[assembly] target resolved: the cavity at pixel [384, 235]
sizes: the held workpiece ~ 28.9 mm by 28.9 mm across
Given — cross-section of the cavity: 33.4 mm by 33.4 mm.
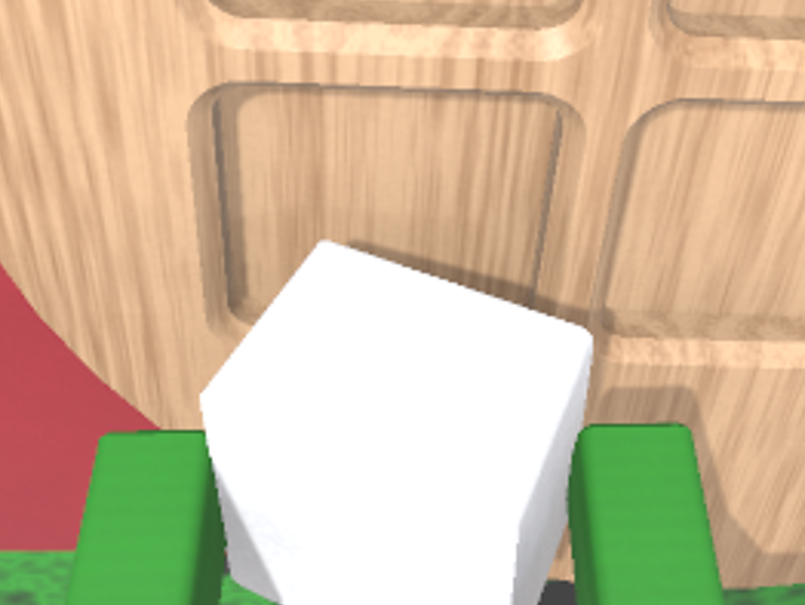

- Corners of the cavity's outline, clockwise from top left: (205, 97), (570, 110), (531, 349), (226, 341)
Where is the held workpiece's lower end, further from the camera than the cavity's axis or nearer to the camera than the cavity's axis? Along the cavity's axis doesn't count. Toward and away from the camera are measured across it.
Further
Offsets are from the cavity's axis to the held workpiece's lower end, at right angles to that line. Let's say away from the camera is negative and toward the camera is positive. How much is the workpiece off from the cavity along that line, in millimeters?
-14.1 mm
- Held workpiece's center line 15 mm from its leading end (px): (381, 502)
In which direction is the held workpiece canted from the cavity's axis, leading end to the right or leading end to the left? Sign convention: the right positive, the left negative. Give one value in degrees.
25
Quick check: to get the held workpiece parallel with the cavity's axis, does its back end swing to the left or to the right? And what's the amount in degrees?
25° right
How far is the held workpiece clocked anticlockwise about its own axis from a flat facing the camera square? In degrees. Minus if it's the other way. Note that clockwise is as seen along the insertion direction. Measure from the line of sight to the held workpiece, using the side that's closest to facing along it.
17
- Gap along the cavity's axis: 6.4 mm
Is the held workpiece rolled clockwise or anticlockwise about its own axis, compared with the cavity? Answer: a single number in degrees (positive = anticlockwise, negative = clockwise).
3
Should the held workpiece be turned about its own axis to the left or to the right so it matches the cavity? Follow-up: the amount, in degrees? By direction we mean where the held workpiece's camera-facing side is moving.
3° right
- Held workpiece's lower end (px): (447, 379)
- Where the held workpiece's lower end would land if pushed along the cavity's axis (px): (446, 329)
